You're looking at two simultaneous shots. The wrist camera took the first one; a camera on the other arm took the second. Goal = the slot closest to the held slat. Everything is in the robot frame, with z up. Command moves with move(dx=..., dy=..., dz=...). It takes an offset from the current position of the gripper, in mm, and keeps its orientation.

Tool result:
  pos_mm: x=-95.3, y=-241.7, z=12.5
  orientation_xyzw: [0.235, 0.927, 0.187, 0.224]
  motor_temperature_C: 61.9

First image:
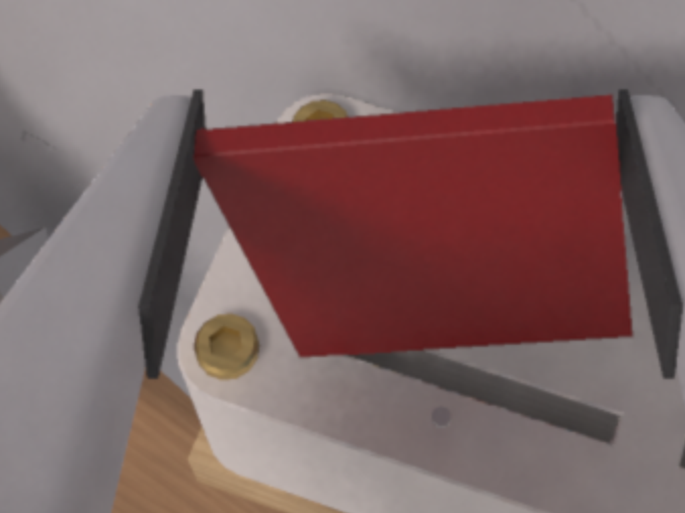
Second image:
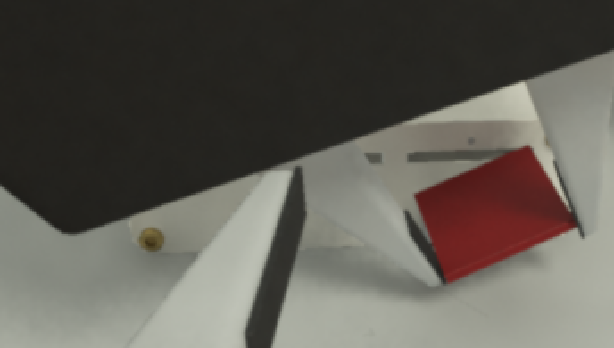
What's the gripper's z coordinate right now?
12.5
